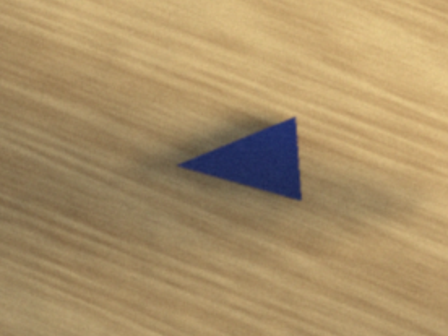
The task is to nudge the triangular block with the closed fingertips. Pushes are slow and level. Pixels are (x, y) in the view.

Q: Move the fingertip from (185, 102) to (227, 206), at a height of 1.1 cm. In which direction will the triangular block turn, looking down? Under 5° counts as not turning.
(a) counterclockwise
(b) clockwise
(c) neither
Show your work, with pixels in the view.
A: In the view, it goes mostly down.
The center of mass is at (257, 161).
The push's line passes left of the center of mass.
Pushing down, left of the center of mass, turns it counterclockwise.
Answer: a
